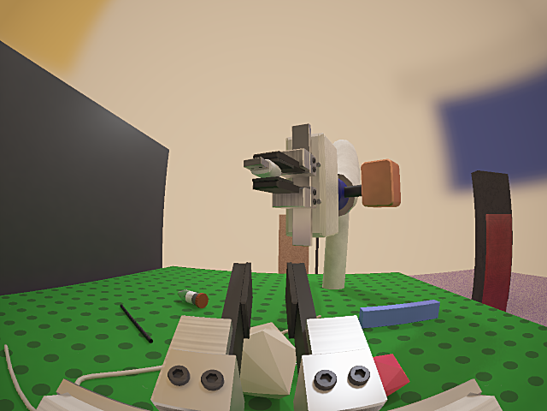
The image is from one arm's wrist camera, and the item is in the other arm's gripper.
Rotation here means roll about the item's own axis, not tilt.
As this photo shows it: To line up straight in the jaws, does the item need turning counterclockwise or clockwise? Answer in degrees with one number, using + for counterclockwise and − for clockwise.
-3.6

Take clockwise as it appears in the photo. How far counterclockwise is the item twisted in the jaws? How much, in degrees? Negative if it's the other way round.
+3.6
